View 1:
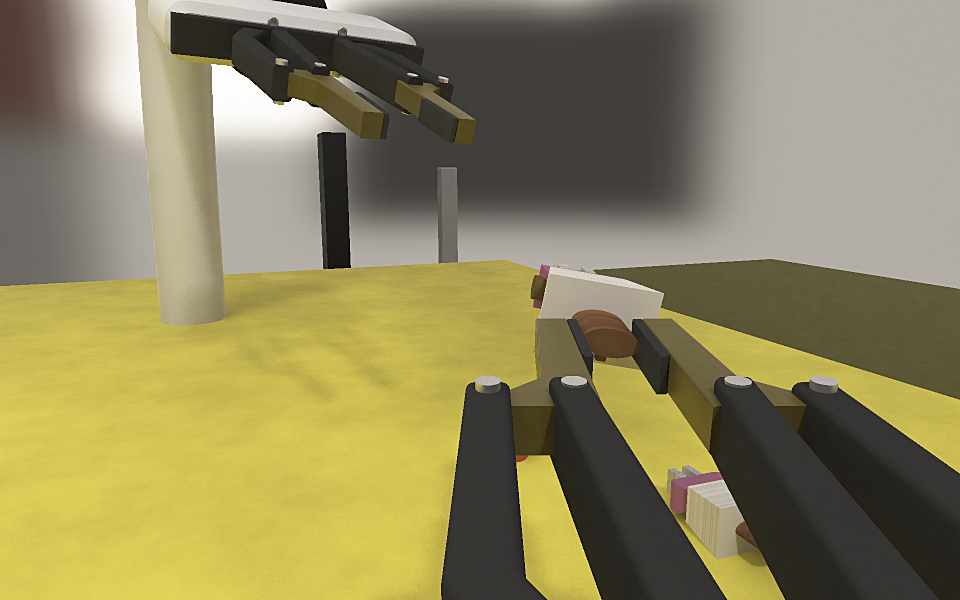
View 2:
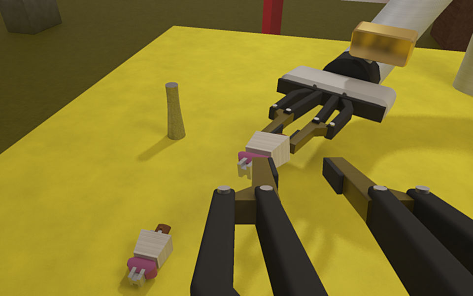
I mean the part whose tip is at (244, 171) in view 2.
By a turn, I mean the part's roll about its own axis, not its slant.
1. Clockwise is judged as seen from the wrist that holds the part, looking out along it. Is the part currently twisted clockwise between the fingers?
Yes

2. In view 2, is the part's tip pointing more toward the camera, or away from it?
Toward
